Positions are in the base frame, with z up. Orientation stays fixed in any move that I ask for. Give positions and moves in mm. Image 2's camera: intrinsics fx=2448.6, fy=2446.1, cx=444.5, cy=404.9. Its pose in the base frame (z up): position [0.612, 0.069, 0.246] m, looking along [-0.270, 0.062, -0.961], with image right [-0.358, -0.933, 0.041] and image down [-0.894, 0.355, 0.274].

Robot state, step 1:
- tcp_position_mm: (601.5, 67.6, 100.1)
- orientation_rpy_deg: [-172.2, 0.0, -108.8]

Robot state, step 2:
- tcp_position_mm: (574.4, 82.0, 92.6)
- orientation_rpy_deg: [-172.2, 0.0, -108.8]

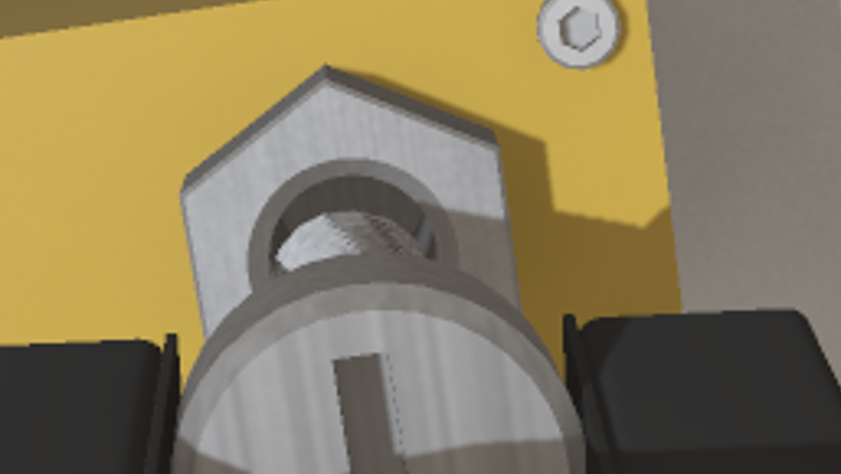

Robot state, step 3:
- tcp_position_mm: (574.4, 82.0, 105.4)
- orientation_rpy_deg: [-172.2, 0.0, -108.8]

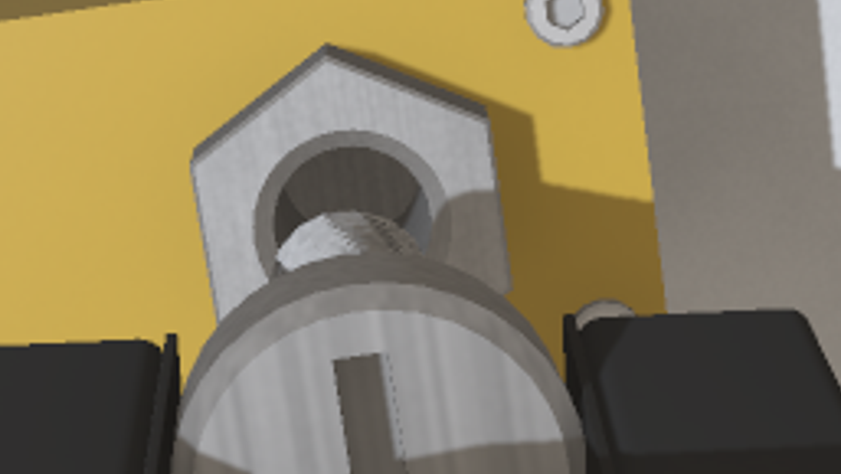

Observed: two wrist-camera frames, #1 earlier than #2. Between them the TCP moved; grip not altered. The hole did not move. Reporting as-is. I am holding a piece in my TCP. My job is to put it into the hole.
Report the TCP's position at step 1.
(601.5, 67.6, 100.1)
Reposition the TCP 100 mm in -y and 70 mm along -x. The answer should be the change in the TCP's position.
(-70.0, -100.0, 0.0)
